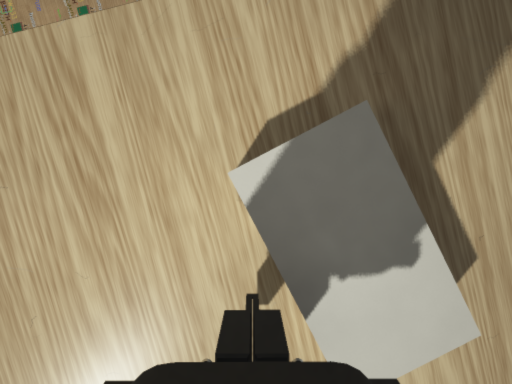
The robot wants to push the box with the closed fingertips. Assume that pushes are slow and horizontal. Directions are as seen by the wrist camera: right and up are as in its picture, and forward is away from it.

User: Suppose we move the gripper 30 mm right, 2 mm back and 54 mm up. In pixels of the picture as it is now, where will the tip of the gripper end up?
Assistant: [299, 225]

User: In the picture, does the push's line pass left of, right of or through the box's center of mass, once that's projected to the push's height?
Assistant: Left of it

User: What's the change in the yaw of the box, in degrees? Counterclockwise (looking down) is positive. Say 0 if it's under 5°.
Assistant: -26

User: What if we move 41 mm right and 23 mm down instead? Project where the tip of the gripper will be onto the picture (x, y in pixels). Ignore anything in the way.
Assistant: [317, 345]
